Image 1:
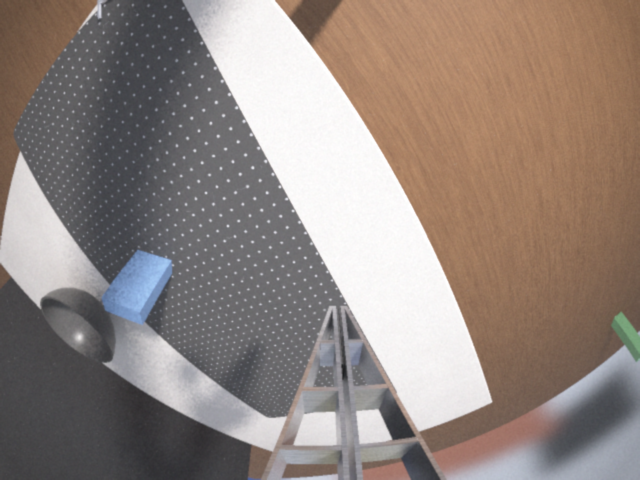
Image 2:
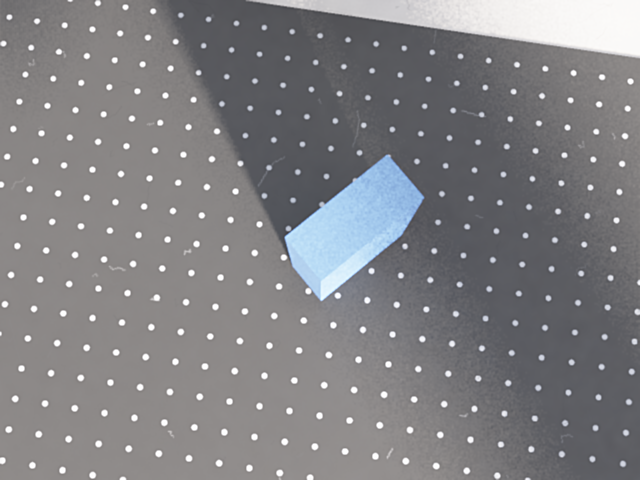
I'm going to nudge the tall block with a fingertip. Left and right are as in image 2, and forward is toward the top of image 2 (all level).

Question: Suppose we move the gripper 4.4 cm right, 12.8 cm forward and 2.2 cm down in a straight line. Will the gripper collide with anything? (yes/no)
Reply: no
